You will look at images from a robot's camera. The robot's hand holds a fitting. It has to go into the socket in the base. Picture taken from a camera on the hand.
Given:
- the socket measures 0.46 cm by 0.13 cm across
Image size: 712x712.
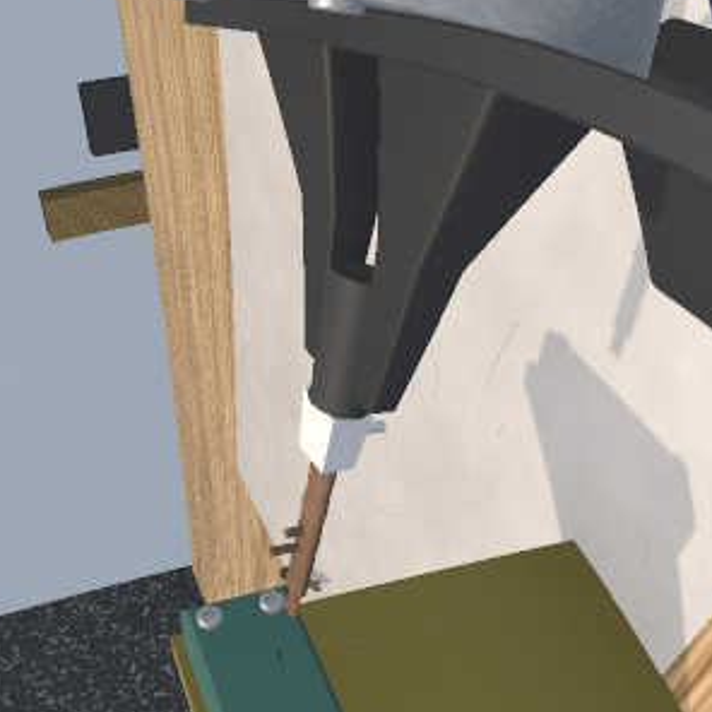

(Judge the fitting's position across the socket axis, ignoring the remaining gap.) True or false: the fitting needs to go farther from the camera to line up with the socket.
False
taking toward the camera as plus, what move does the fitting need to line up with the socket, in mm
+2.6 mm
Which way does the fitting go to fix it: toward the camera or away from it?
Toward the camera, 2.6 mm.
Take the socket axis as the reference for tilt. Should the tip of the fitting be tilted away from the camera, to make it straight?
Yes
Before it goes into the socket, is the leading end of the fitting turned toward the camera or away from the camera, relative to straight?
toward
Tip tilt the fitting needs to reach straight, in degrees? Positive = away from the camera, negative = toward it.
+6°
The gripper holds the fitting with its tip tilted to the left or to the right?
The tip is tilted to the left.
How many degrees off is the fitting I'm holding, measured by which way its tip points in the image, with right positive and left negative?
-6°
